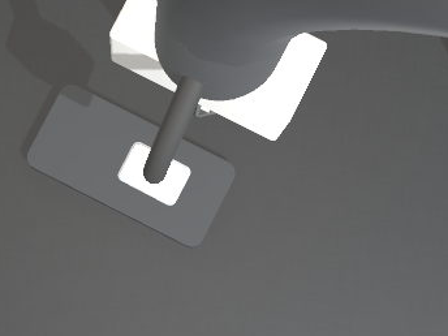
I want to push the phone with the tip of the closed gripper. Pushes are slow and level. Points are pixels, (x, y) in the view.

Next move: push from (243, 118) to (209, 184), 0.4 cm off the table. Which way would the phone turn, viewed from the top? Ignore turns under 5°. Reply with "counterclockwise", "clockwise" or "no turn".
clockwise
